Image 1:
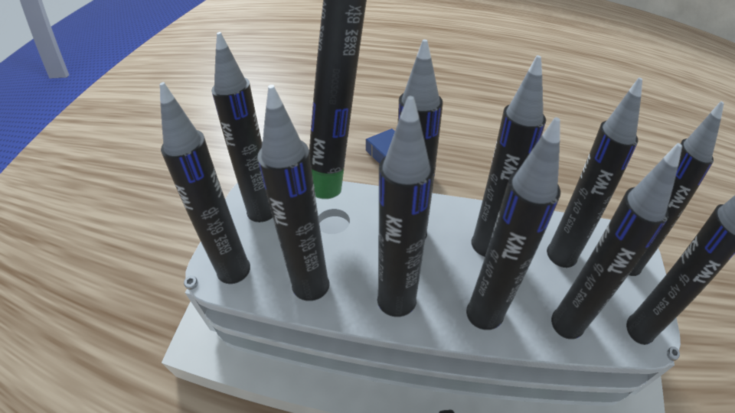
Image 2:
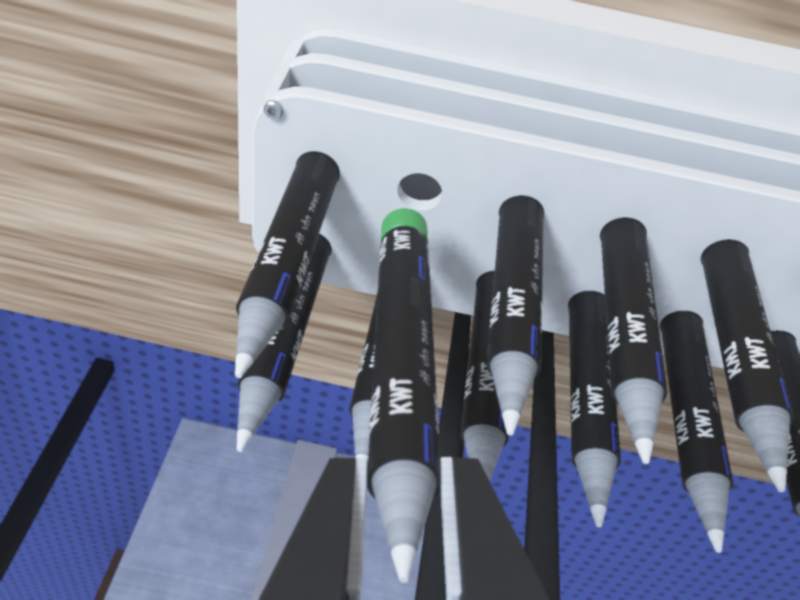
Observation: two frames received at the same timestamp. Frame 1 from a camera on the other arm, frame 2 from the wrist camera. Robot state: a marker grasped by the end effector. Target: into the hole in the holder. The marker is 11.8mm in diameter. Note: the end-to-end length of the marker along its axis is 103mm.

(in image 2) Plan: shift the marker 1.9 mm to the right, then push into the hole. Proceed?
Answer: Not yet. Tilt the marker's rear end 6° to the left and 13° away from the viewer, pivoting on its leading end. Then make that move, and guide it straight in.
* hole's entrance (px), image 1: [333, 221]
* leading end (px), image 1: [323, 191]
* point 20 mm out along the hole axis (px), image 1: [328, 180]
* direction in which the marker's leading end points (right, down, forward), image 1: [-0.14, 0.81, 0.57]
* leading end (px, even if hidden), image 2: [404, 227]
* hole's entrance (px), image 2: [419, 191]
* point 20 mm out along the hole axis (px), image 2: [409, 240]
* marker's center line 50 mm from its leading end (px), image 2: [404, 345]
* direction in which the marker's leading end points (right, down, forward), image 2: [0.00, -0.54, 0.84]
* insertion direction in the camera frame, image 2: [0.15, -0.70, 0.70]
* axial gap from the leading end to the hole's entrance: 15.1 mm
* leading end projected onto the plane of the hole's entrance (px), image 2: [412, 191]
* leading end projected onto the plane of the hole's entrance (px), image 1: [327, 221]
